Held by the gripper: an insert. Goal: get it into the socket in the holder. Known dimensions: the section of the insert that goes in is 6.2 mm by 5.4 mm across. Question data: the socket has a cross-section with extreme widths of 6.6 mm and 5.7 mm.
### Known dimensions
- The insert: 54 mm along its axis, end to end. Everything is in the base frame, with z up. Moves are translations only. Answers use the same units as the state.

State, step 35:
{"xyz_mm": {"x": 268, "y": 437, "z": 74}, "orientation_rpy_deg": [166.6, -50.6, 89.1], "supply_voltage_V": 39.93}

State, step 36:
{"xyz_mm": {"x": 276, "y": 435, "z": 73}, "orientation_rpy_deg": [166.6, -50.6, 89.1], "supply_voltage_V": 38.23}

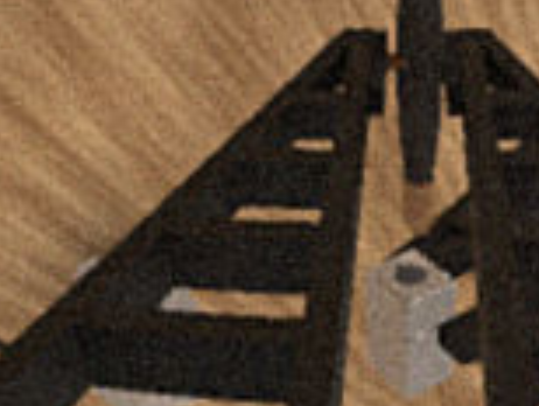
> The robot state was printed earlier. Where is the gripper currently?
{"x": 276, "y": 435, "z": 73}
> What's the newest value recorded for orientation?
[166.6, -50.6, 89.1]
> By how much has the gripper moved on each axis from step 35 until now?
{"x": 8, "y": -2, "z": -1}
